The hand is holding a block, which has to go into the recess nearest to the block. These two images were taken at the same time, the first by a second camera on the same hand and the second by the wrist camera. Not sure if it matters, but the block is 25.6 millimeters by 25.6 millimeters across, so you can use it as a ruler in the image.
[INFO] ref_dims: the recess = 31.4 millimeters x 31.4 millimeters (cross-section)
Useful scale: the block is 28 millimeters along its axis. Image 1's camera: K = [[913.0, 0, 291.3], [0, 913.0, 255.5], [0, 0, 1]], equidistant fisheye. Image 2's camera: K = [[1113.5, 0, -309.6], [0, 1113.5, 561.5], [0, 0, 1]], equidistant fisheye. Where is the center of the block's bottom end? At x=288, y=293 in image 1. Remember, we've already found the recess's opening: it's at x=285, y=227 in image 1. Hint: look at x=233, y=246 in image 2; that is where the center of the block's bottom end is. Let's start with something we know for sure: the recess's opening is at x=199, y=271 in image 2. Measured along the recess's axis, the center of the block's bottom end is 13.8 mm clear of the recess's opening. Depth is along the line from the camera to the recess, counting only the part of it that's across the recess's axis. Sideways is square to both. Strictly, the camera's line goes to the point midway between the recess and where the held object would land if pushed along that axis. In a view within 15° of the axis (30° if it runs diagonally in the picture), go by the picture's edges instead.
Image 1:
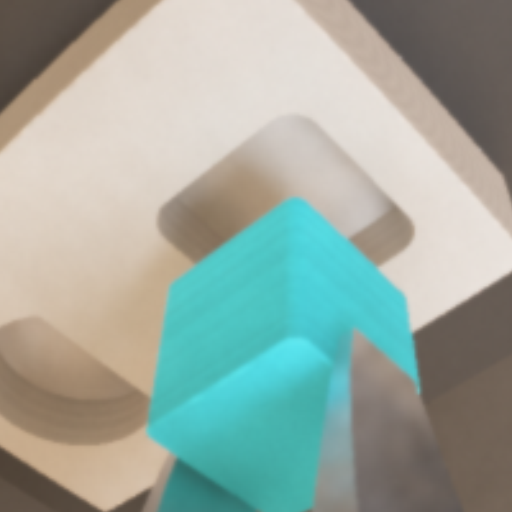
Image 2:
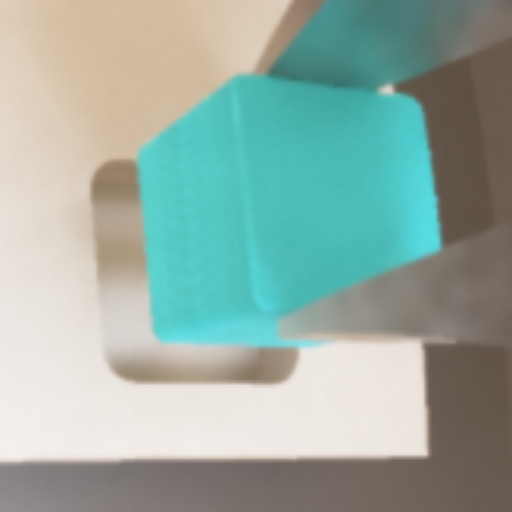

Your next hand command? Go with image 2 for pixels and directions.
It's lined up and straight, so guide it straight in.

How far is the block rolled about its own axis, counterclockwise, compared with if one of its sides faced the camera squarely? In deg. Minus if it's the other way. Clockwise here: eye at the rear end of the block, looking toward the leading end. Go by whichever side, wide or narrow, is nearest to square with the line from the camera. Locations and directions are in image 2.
-23

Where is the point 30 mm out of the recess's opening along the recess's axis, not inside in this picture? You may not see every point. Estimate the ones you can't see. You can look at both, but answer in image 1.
x=284, y=365

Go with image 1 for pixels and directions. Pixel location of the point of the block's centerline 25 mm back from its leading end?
x=287, y=425

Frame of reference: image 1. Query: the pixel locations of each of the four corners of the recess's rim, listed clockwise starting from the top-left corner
x=143, y=220, x=295, y=101, x=427, y=235, x=278, y=332

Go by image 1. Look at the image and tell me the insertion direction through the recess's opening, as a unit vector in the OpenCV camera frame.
[0.00, -0.62, 0.79]

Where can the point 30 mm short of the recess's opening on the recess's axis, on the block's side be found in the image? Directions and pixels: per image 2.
x=306, y=227

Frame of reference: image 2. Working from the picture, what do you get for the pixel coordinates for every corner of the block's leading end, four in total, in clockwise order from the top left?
x=137, y=147, x=303, y=161, x=320, y=345, x=153, y=340

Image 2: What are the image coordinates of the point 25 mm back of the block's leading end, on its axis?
x=333, y=201

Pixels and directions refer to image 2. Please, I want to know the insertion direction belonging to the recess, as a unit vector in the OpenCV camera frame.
[0.01, -0.07, 1.00]

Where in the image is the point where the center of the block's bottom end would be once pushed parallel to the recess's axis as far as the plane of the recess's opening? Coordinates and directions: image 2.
x=189, y=266

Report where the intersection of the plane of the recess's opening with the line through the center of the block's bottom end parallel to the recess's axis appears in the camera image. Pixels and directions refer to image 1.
x=288, y=236

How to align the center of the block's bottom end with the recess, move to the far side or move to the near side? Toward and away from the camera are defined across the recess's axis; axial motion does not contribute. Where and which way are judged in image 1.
Near side

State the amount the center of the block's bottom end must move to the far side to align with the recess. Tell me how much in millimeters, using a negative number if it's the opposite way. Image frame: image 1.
-1.7
